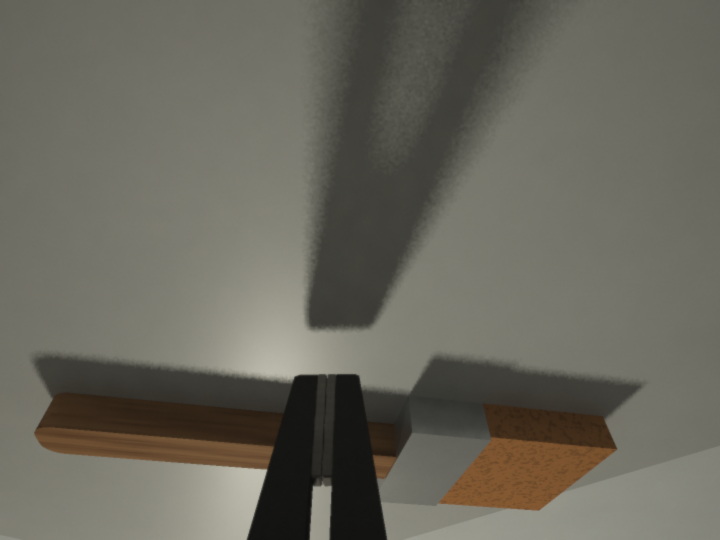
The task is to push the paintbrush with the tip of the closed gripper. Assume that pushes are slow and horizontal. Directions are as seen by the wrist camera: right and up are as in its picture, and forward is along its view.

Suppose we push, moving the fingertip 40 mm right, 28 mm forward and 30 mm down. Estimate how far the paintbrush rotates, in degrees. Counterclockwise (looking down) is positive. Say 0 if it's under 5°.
-12
